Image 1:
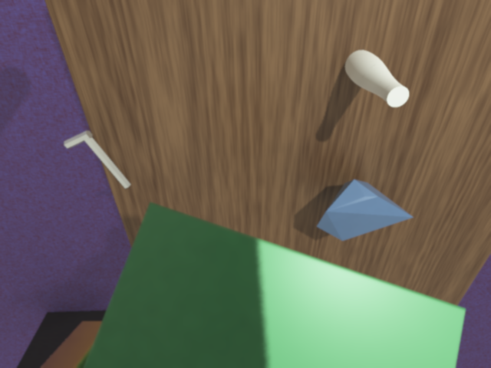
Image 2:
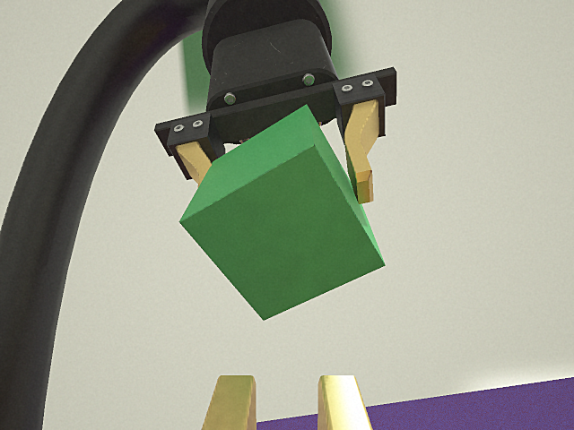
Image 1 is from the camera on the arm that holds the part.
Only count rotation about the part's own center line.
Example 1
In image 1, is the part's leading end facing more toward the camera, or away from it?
away
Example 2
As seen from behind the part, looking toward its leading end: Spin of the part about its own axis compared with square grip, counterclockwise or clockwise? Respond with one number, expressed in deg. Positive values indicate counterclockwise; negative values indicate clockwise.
-18
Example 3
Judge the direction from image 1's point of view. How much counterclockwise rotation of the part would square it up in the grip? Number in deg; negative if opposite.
18
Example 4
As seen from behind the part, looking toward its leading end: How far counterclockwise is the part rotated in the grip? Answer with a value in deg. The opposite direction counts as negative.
-18
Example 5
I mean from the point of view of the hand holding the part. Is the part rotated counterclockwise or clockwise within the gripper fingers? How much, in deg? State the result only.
clockwise, 18 deg
